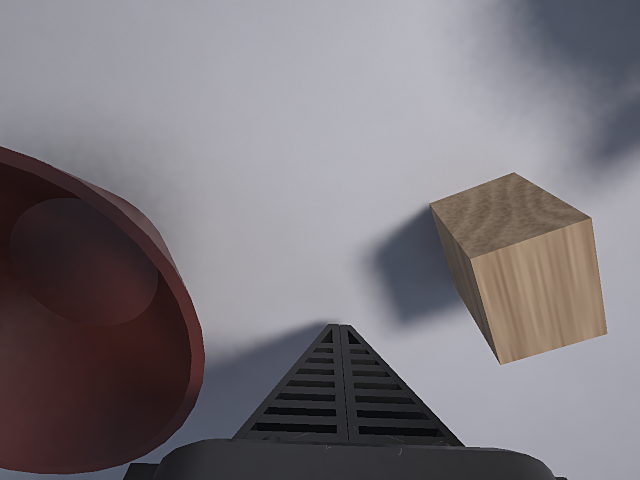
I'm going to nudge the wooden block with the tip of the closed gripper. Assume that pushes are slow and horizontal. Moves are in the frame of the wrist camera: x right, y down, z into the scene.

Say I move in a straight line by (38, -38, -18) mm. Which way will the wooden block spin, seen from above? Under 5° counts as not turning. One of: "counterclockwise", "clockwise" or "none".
clockwise
